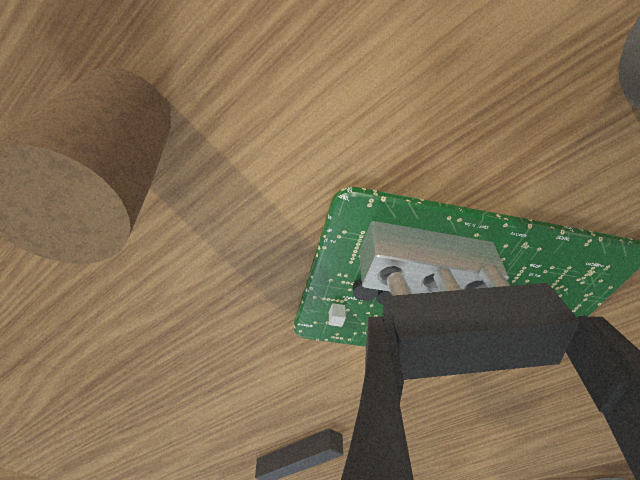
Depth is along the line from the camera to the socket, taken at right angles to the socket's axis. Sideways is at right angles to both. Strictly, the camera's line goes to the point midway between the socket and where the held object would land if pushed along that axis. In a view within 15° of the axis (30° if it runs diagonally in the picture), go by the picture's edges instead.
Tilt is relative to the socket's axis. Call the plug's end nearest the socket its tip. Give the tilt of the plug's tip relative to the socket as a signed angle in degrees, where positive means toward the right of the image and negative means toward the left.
-8.7°

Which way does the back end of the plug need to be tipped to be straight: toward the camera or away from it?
The back end needs to be tipped away from the camera.

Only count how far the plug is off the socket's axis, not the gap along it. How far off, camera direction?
4.4 mm too close to the camera.

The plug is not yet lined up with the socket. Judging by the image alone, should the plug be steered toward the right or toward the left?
Toward the left

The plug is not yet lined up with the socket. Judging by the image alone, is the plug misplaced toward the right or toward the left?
Toward the right

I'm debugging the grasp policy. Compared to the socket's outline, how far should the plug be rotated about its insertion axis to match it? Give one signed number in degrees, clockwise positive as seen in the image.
12.8°

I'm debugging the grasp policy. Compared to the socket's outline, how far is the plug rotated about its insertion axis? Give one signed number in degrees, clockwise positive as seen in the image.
-12.8°

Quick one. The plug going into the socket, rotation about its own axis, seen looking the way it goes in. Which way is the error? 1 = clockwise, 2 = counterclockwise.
2
